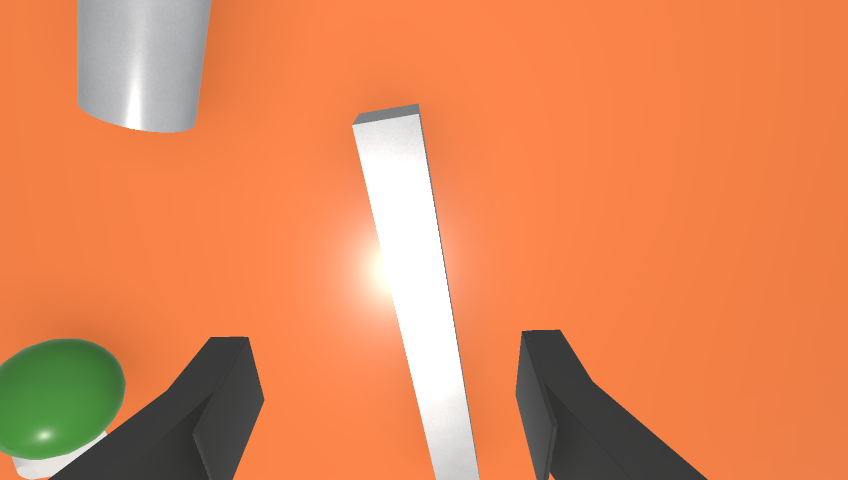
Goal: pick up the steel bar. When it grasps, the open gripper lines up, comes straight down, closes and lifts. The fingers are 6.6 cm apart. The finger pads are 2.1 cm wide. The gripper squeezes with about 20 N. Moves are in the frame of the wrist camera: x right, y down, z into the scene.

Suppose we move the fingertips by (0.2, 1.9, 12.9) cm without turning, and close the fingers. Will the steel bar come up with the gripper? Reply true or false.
true

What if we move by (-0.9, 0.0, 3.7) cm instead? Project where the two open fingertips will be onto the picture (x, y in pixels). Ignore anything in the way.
(271, 337) and (467, 333)

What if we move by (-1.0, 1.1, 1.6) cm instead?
(242, 392) and (471, 387)

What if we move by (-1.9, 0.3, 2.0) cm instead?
(217, 361) and (439, 357)

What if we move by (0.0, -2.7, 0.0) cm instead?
(257, 262) and (518, 257)

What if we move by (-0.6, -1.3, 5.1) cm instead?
(293, 293) and (473, 289)

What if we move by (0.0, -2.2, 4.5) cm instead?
(305, 270) and (491, 266)

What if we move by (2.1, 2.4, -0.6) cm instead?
(336, 479) and (613, 473)

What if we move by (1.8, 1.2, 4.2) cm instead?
(356, 369) and (545, 365)
